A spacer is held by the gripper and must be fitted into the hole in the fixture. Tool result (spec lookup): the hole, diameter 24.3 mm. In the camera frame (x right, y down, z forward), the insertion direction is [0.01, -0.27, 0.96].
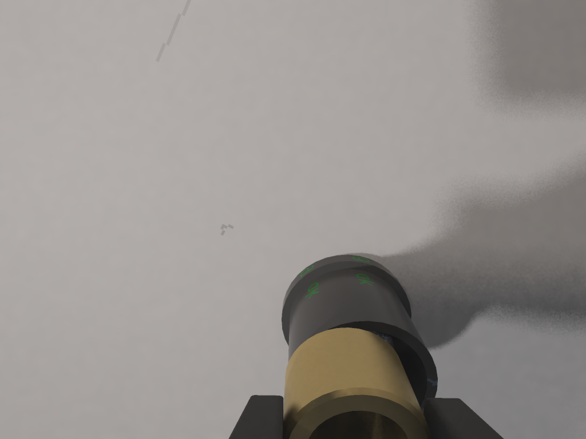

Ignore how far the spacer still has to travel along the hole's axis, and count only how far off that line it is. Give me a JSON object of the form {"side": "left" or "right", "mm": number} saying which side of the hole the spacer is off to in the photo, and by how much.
{"side": "left", "mm": 3.0}
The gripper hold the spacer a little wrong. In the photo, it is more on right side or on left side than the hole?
Left side
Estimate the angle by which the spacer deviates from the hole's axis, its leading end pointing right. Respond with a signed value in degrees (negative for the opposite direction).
0
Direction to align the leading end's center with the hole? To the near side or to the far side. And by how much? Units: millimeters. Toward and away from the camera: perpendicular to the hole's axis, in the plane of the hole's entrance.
far side, 4.1 mm
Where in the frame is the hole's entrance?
(362,387)
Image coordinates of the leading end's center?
(343,379)
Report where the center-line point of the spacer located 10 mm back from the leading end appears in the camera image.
(352,424)
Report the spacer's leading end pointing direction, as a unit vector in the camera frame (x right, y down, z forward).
[0.01, -0.28, 0.96]
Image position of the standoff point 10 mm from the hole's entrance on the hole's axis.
(372,430)
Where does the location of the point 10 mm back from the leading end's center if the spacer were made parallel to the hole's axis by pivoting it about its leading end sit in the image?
(351,423)
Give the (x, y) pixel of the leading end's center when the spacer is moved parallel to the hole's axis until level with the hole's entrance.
(342,372)
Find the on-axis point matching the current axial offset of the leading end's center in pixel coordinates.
(364,394)
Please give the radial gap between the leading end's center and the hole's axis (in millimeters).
5.0 mm
